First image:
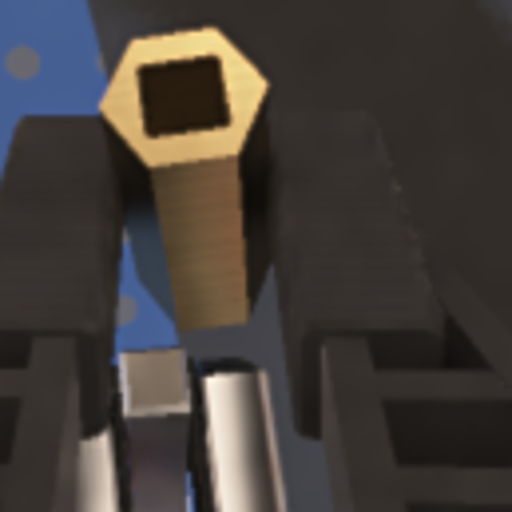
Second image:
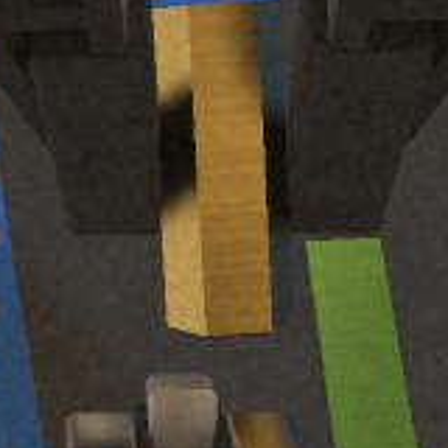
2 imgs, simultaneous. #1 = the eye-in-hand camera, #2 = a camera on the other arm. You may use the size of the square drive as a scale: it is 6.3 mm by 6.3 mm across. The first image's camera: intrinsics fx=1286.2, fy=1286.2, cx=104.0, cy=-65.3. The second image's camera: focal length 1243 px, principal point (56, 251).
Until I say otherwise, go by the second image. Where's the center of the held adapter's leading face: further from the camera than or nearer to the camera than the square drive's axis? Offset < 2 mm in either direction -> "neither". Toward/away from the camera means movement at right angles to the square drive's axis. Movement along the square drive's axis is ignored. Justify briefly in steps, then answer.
The second image: leading end at (231, 324), square drive at (181, 381)
The first image: leading end at (205, 271), square drive at (154, 378)
Let g be the gap along the axis, d the offset away from the second image's camera, and s the offset to the right in the second image
s ≈ 4.8 mm
In the second image it looks 6.0 mm out along the axis: 0.96 g + 0.26 d - 0.01 s = 6.0
In the first image it looks 9.7 mm out along the axis: 0.34 g + 0.94 d - 0.03 s = 9.7
Solving: g = 3.8 mm, d = 9.1 mm
=> further
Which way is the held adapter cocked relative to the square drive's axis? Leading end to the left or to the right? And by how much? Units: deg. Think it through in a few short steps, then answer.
Leading end at (231, 324)
30 mm back along its center line: (215, 28)
If it were straight, that would be at (239, 27)
The difference has a component of 23.4 px to the left
At about 10.2 px/mm, that's 23.4 / 10.2 = 2.3 mm
Its tail end leans asin(2.3 / 30) = 4° that way, so its leading end points to the right
=> 4° right
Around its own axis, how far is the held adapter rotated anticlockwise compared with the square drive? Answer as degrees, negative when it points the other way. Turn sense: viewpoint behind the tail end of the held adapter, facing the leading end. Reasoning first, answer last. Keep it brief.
Across its leading end, its midline runs from (171, 328) to (290, 319)
Matched to the square drive, that would run from (171, 328) to (290, 320)
So it's rolled about 1° anticlockwise
=> 1
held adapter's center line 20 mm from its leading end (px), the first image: (192, 172)
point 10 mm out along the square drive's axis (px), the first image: (153, 337)
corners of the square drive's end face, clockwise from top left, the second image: (152, 373), (205, 374), (211, 388), (155, 388)
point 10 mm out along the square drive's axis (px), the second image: (183, 279)
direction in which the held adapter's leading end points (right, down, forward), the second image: [0.07, 0.98, 0.16]
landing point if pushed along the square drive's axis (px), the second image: (230, 359)
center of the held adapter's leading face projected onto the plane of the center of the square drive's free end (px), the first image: (204, 287)
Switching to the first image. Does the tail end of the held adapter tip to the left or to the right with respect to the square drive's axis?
left
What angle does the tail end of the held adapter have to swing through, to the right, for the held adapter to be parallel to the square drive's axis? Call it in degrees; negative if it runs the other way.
4
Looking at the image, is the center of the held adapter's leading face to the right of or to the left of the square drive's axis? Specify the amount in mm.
4.6 mm right
